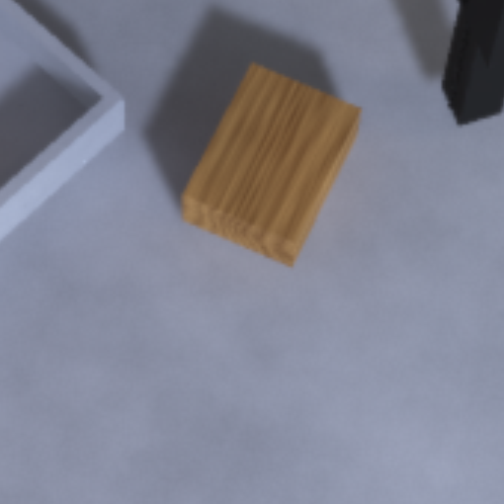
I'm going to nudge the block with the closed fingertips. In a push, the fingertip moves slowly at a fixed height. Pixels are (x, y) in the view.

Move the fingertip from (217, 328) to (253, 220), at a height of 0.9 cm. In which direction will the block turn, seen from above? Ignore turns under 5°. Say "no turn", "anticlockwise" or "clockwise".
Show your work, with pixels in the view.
In the view, it goes mostly up.
The center of mass is at (271, 164).
The push's line passes through the center of mass.
Pushing up, through the center of mass, slides it with almost no turn.
Answer: no turn
